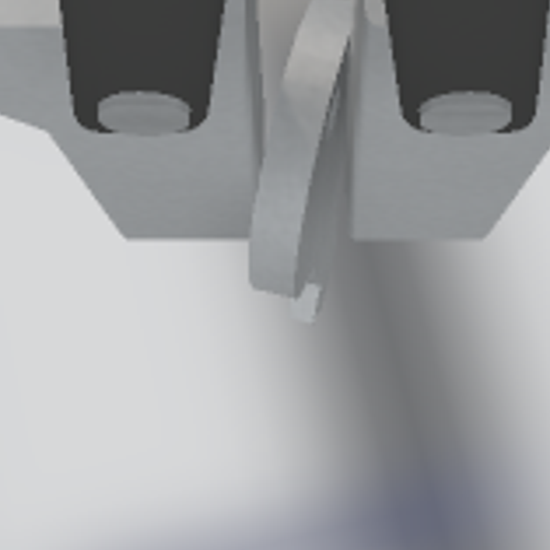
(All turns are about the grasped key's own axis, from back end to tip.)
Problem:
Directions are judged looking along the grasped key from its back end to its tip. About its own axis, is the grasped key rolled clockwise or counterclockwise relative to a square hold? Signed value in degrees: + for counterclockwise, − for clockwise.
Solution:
-15
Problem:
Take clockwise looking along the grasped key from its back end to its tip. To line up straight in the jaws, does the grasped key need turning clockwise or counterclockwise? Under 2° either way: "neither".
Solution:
counterclockwise
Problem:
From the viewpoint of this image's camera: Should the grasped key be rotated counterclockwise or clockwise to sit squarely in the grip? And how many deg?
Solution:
15° counterclockwise
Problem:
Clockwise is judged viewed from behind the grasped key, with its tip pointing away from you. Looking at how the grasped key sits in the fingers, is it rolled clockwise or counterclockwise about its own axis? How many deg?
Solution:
15° clockwise
